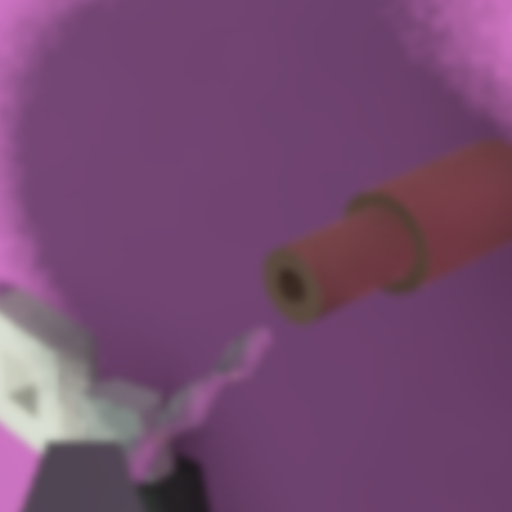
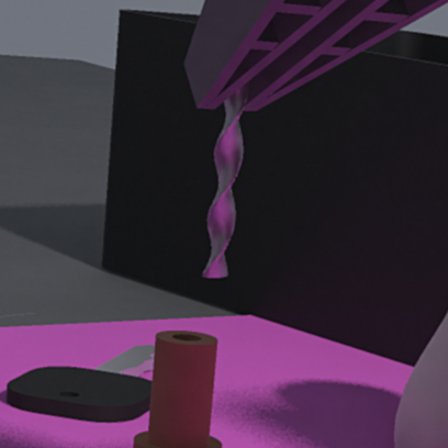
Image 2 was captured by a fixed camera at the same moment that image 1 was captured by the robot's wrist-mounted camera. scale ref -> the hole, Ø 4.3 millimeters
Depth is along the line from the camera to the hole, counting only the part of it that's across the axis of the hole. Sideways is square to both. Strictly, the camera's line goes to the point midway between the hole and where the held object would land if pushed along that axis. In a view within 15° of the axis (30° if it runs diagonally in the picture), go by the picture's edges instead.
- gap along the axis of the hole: 10.5 mm
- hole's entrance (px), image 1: [291, 286]
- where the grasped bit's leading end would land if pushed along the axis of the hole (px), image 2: [208, 347]
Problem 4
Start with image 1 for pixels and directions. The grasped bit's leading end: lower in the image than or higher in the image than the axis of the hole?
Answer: lower
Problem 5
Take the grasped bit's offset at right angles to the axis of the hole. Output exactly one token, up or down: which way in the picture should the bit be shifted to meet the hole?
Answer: up
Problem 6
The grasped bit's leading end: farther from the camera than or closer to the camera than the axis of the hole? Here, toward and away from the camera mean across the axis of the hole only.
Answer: closer
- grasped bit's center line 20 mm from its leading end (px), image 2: [229, 141]
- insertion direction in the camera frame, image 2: [-0.12, 0.96, 0.25]
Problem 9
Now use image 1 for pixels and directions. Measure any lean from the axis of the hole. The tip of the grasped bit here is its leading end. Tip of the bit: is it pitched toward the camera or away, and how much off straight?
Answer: Away, 4.8°
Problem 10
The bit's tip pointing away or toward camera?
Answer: away
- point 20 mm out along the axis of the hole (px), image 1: [158, 349]
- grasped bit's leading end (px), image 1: [263, 341]
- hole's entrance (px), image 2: [186, 337]
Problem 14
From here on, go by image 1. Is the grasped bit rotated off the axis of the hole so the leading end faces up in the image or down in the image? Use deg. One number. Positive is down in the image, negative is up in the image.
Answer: -11.8
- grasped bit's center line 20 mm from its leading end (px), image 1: [149, 446]
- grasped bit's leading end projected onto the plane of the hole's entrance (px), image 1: [331, 307]
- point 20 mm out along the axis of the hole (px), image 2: [198, 201]
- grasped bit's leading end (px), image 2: [215, 275]
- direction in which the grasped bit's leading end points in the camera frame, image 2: [-0.16, 0.88, 0.45]
